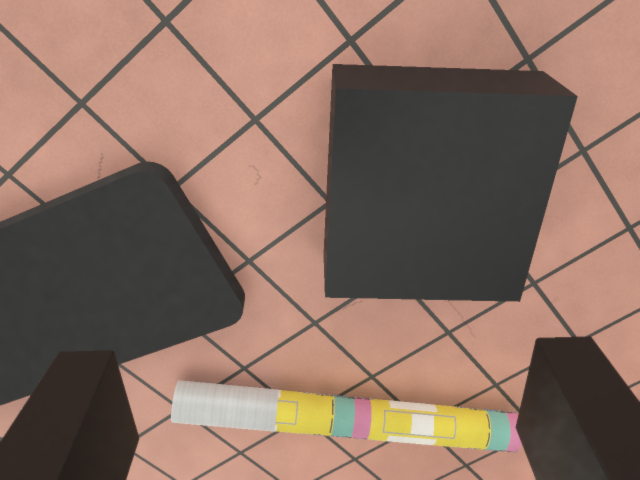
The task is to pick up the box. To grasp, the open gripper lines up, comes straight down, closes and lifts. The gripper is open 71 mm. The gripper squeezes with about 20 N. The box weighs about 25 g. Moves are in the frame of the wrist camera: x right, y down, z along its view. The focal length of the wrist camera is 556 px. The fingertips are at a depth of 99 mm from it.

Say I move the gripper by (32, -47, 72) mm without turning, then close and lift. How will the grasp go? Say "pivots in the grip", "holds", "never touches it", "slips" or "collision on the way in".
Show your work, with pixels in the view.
Open fingertips: (312, 179) and (542, 172)
Their height above the table: 7 mm
Way in: clear.
The fingers overlap it by 17 mm from their tips.
Width at the pads: 62 mm
Once gripped, the pads press on it head-on.
Weight: about 25 g
Center of mass: (430, 188), 2 mm horizontally from the middle of where it's gripped
The pads can hold that.
Answer: holds

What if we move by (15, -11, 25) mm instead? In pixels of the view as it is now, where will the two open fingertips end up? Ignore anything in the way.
(233, 315) and (550, 306)
